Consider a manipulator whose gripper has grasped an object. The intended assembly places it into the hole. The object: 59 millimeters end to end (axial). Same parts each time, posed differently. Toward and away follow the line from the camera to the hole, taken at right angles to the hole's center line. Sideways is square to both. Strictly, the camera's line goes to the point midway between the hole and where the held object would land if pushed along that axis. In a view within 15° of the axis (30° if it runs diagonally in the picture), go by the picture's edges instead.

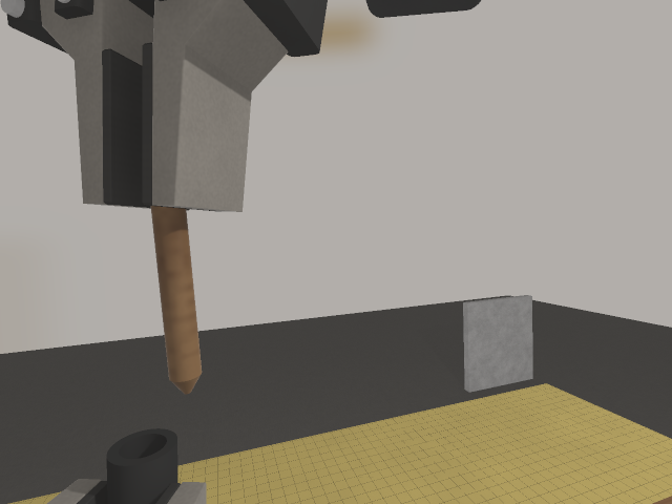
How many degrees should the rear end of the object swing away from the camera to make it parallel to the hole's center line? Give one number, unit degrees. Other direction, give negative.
0.8
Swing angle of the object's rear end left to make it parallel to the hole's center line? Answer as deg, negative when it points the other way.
-4.5

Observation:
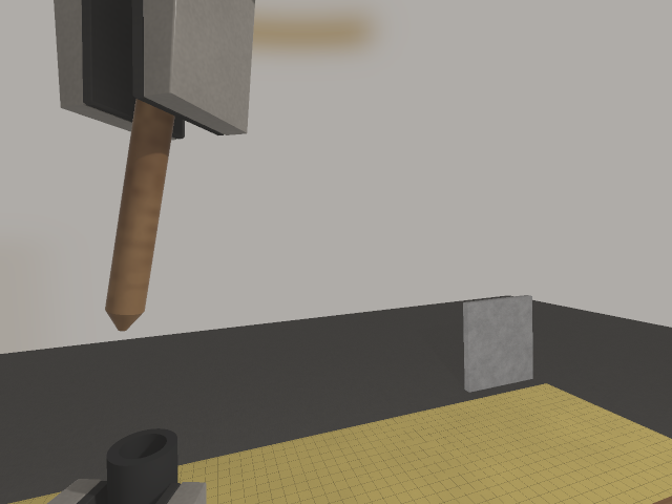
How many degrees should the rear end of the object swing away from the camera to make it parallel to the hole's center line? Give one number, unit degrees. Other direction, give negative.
5.8
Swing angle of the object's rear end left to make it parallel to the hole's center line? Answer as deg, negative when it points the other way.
8.4
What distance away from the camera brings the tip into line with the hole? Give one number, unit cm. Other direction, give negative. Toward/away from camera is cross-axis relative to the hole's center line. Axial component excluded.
0.4

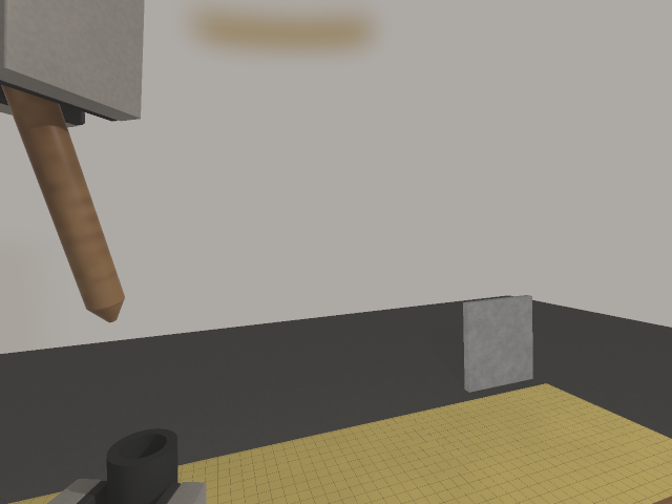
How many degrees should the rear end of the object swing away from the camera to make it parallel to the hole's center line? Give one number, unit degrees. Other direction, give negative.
7.5
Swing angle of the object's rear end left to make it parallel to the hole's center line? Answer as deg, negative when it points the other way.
-14.5
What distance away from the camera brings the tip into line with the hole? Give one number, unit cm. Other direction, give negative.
0.0

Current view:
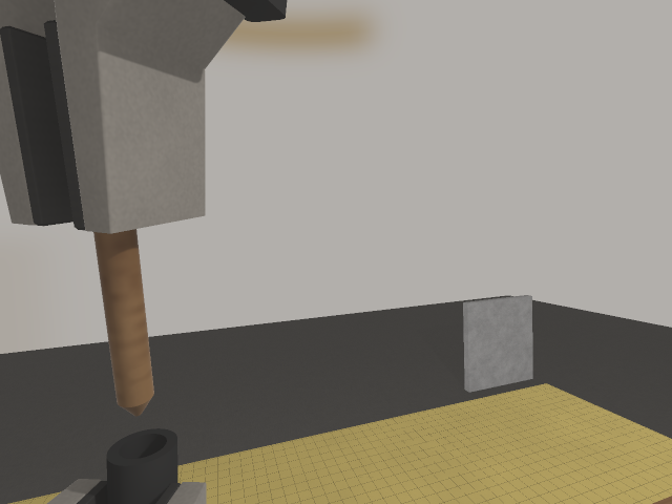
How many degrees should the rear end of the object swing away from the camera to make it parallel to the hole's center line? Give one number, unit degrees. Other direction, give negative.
9.9
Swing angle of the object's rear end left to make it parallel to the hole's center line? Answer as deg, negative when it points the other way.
-4.4
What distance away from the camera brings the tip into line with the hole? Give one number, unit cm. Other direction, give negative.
0.1

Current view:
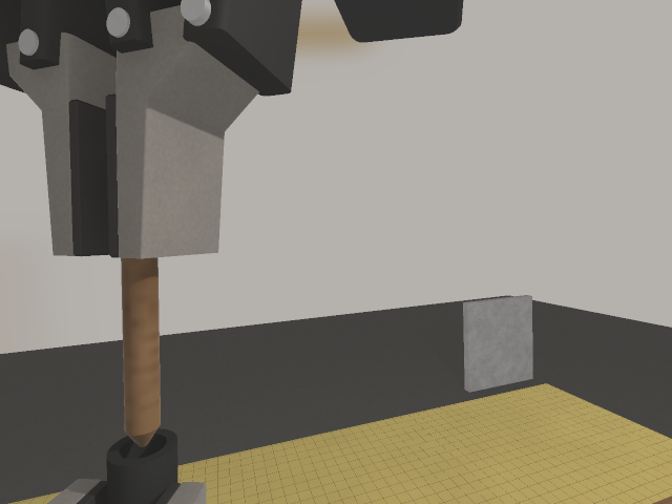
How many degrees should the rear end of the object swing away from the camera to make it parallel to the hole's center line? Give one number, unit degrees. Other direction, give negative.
0.0
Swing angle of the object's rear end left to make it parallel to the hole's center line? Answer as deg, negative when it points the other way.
0.0
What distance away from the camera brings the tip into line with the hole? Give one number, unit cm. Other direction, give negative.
0.0

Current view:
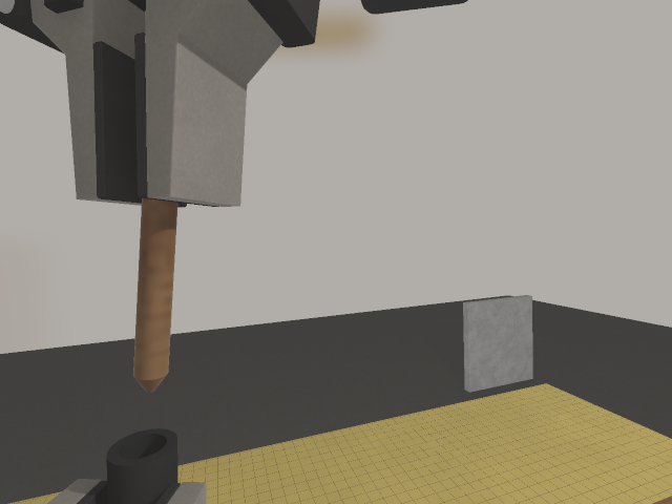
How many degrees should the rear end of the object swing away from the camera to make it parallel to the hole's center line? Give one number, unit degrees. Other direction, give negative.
3.7
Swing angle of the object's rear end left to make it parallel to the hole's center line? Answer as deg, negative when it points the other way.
3.4
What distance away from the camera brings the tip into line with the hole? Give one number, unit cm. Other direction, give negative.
-0.1

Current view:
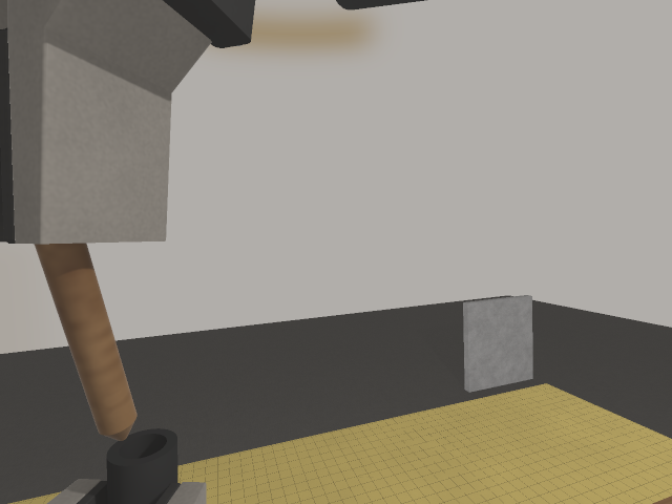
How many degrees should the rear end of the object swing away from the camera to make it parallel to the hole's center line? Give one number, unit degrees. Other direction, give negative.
10.1
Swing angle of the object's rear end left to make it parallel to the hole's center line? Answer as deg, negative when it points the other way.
-11.3
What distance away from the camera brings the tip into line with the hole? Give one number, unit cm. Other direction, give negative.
0.3

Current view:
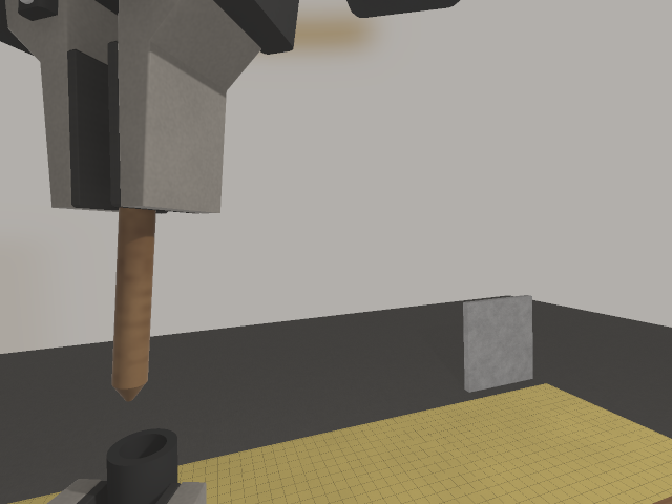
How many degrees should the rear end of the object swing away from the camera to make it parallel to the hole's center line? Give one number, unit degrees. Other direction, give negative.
3.4
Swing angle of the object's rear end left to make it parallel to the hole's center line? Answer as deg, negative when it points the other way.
3.2
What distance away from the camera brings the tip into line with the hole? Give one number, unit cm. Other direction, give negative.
-0.3
